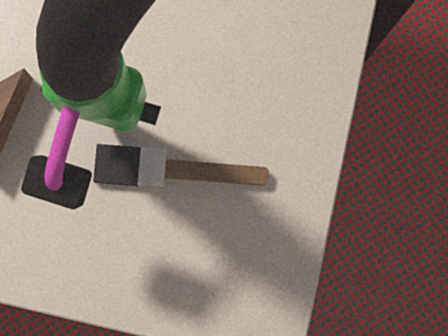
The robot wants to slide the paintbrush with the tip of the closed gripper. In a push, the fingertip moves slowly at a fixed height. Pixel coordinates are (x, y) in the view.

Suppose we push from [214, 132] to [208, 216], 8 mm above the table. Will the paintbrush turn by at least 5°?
Yes.
